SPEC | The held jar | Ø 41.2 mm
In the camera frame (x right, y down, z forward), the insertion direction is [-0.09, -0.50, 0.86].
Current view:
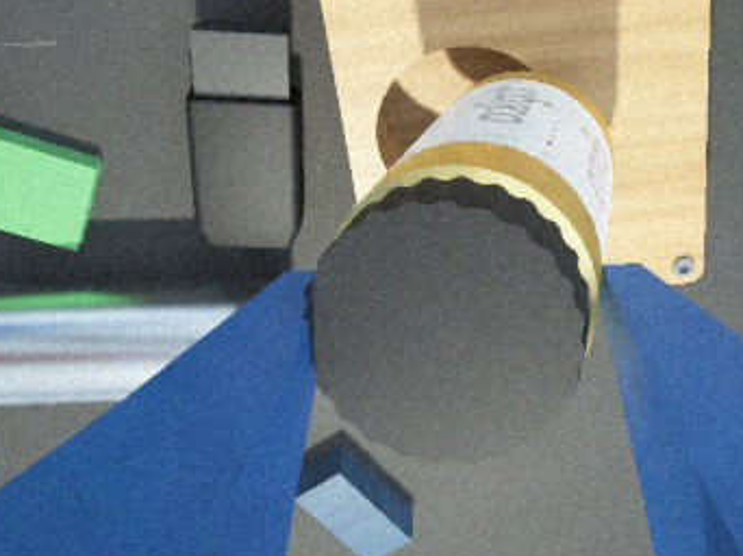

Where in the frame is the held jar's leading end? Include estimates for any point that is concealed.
(524, 159)
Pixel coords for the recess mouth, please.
(467, 133)
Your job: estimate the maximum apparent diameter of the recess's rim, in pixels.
182 px
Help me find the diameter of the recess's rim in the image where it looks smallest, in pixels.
166 px
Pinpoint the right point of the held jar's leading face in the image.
(604, 149)
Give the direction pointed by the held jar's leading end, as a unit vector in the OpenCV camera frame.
[0.12, -0.32, 0.94]
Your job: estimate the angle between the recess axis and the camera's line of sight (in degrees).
24.3°
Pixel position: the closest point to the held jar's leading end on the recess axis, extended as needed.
(468, 146)
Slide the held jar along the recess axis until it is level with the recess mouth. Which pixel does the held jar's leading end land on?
(521, 145)
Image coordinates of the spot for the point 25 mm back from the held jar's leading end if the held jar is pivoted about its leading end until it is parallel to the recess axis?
(535, 211)
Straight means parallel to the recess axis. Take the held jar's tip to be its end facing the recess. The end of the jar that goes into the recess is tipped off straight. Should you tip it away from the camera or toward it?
toward
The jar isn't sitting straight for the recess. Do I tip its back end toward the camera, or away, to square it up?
Away
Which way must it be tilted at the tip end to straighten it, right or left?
left
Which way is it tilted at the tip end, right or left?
right
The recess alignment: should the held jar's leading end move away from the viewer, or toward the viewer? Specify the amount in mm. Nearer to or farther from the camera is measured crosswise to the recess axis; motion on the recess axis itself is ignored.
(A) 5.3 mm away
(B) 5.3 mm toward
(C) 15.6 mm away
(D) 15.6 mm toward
B
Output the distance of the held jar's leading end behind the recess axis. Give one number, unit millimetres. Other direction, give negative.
5.3
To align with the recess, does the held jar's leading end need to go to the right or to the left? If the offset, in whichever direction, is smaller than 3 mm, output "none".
left
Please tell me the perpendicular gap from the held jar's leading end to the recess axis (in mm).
13.2 mm
